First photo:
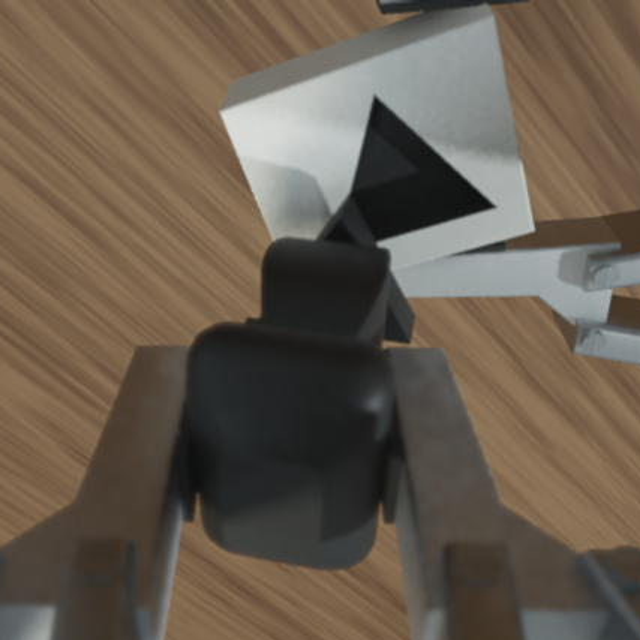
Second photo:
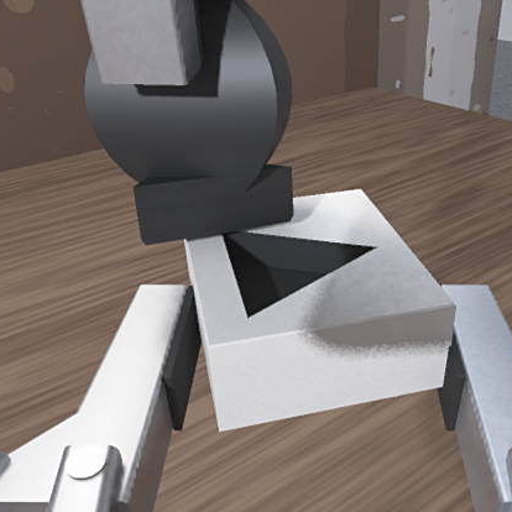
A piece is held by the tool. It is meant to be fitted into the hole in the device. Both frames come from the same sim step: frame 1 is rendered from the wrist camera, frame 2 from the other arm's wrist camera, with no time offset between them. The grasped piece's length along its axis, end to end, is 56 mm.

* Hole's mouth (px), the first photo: (401, 189)
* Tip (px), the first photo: (345, 268)
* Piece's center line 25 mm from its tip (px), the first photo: (319, 354)
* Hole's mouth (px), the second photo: (282, 261)
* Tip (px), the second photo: (209, 222)
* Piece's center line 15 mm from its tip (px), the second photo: (200, 135)
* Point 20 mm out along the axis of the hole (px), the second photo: (276, 143)
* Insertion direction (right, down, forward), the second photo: [0.01, 0.83, 0.55]
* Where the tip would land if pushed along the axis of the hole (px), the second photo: (210, 234)
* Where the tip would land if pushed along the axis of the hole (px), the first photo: (345, 261)
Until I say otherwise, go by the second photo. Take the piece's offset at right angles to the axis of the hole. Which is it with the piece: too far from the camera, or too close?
Too far from the camera, 11.5 mm.
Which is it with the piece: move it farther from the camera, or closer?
Move it closer to the camera, 11.5 mm.
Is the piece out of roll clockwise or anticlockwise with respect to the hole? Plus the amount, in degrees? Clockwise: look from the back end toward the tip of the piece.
20 degrees clockwise
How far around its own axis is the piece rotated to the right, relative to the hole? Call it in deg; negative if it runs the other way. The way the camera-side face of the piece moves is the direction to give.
-20
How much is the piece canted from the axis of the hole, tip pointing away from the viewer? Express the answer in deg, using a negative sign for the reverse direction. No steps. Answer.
-10
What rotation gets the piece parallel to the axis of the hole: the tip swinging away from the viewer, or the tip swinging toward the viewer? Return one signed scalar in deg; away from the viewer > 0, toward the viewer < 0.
10
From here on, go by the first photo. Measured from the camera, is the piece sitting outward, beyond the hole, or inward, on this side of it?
Outward
